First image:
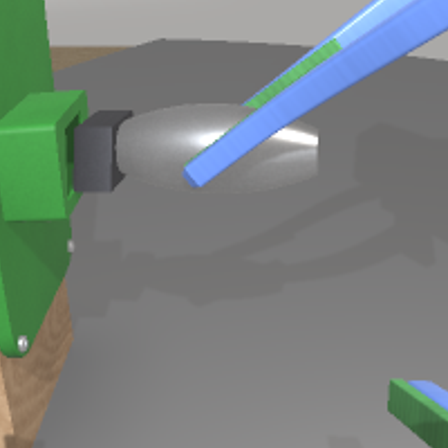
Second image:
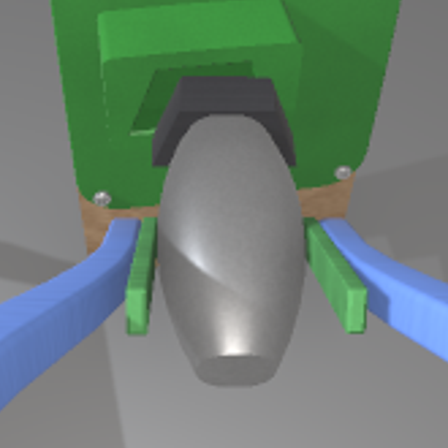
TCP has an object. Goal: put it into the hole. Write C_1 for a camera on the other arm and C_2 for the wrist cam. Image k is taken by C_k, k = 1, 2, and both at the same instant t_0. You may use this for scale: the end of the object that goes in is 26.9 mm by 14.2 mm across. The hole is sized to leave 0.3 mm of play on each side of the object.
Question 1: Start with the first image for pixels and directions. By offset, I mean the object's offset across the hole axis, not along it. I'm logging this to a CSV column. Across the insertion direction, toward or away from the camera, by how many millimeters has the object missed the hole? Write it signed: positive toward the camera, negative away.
-3.5
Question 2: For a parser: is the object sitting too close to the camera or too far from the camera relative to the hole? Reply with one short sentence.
It is too far from the camera.
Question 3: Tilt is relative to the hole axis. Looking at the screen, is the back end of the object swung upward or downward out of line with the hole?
downward
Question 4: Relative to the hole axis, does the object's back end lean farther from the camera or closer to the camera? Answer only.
closer
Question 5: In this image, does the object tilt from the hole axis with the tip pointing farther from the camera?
yes
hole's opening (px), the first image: x=76, y=150
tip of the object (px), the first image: x=87, y=146
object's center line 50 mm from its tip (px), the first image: x=294, y=151
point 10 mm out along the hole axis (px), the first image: x=117, y=148
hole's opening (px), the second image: x=203, y=97
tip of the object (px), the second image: x=224, y=103
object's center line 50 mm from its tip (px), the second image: x=235, y=338
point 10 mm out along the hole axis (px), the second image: x=212, y=134
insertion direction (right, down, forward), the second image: [-0.15, -0.77, 0.62]
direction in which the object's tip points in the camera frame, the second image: [0.00, -0.79, 0.62]
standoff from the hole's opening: 2.1 mm
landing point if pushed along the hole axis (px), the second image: x=222, y=96
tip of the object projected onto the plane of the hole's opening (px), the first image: x=79, y=147
